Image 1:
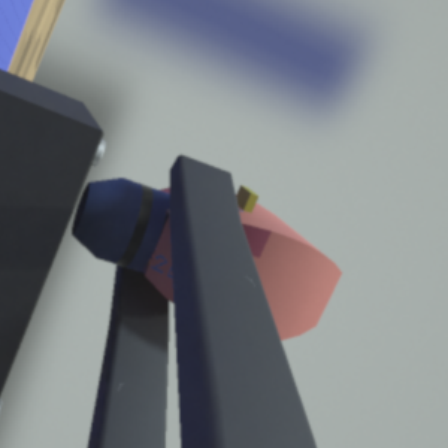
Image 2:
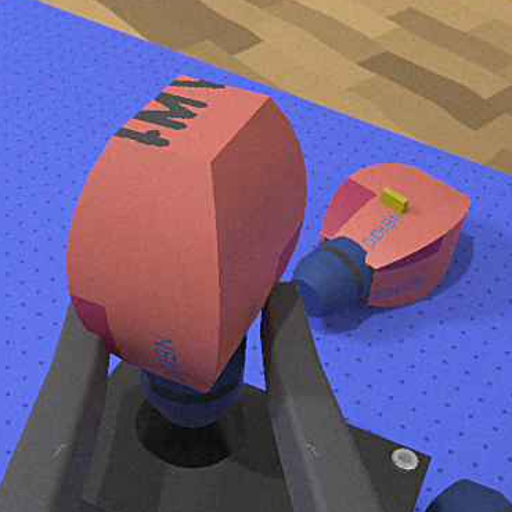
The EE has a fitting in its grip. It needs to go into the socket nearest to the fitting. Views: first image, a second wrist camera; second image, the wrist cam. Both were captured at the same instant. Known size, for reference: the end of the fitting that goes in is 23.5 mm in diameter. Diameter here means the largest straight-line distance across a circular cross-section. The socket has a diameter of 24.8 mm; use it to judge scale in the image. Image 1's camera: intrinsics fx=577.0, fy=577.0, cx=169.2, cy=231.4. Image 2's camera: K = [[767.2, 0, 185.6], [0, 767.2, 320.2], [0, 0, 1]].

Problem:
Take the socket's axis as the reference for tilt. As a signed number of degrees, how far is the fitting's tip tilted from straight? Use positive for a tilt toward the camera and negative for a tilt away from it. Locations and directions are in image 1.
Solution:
-2°

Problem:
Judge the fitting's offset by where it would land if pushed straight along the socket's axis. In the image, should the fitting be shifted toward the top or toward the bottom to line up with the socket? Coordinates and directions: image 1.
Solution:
Toward the bottom

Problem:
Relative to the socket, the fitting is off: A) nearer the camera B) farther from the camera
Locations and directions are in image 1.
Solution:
B

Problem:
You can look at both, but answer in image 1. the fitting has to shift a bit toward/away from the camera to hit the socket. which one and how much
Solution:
toward, 1 mm

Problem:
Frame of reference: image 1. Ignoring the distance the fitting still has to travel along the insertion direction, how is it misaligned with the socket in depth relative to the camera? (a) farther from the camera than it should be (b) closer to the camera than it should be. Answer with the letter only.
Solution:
a
